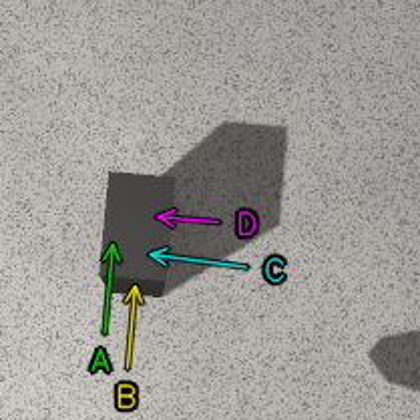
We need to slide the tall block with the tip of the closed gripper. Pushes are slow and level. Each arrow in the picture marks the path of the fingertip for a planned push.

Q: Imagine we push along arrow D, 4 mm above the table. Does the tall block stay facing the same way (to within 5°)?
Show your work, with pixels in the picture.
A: The push goes from (219, 222) to (158, 216).
In the picture, it goes mostly left.
The center of mass is at (138, 242). Projected to the push's height, it's at (139, 254).
The push's line passes above the center of mass.
Pushing left, above the center of mass, turns it counterclockwise.
Answer: No.
